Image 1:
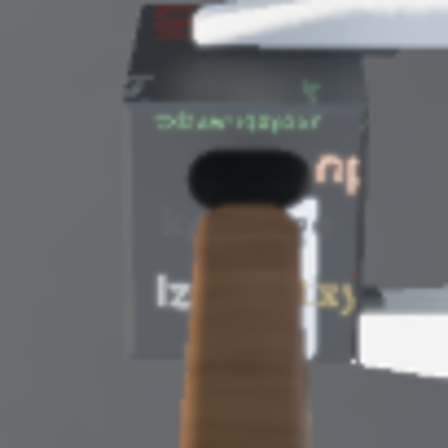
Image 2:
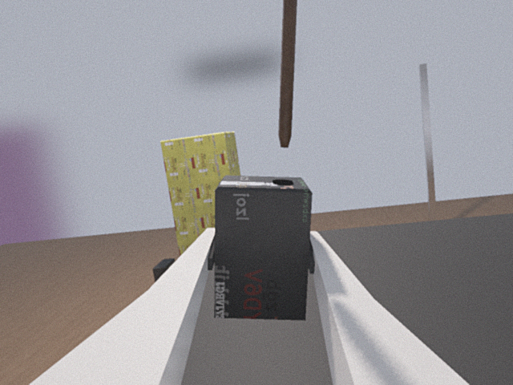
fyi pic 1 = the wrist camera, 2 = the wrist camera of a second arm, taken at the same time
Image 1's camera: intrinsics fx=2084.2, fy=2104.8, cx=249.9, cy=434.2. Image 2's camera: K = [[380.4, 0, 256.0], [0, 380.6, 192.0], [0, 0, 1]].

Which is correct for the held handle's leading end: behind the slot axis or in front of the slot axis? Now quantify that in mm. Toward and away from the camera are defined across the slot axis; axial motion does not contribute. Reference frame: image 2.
0 mm

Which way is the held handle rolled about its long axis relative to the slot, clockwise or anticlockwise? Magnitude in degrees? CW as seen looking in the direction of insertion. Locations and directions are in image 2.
0°

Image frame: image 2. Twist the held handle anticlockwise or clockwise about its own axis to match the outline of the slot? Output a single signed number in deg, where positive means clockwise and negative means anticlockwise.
0
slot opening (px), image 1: [249, 180]
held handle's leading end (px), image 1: [249, 217]
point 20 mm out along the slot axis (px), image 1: [248, 241]
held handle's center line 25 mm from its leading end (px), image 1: [248, 303]
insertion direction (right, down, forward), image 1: [0.00, -0.43, 0.90]
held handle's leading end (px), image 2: [284, 147]
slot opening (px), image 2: [282, 182]
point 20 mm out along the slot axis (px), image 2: [285, 124]
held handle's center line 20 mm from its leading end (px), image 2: [286, 87]
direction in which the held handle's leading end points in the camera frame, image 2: [-0.03, 0.98, 0.19]
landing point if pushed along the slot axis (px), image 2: [282, 182]
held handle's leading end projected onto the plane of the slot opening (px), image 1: [249, 180]

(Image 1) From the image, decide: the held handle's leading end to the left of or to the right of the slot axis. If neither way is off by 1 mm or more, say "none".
none
